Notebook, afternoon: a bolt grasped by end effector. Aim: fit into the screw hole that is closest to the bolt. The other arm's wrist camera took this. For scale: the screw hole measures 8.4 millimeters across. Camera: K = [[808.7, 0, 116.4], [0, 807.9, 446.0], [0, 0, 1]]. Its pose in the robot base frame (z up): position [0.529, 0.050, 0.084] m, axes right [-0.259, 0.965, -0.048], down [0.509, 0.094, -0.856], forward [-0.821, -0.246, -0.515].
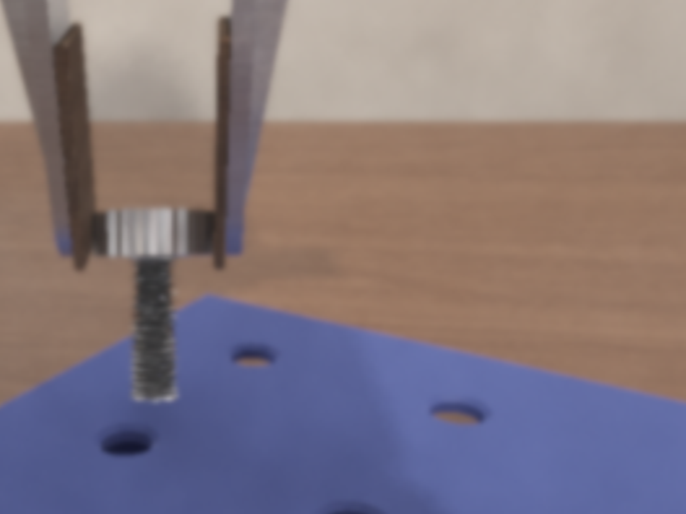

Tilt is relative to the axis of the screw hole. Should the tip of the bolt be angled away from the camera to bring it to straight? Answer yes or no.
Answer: yes

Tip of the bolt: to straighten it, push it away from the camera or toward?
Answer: Away
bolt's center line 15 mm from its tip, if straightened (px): [151, 311]

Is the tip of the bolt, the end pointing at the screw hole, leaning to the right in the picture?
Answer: No

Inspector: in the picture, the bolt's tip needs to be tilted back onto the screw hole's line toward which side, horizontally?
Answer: Right
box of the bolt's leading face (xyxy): [130, 394, 177, 401]
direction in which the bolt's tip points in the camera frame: [0.01, 0.98, 0.21]
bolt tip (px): [153, 398]

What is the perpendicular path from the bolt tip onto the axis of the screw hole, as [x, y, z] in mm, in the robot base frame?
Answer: [7.8, -2.7, 0.0]
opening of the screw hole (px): [126, 438]

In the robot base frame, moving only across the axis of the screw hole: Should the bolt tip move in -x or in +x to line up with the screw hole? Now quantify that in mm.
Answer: 8 mm +x
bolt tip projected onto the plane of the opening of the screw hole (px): [154, 416]

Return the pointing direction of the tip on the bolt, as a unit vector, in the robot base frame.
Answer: [0.32, 0.05, -0.95]

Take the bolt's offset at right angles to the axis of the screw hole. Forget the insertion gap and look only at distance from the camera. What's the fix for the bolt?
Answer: Move it toward the camera.
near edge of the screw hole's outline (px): [126, 452]

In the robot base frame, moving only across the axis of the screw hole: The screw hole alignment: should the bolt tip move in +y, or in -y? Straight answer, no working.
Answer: -y
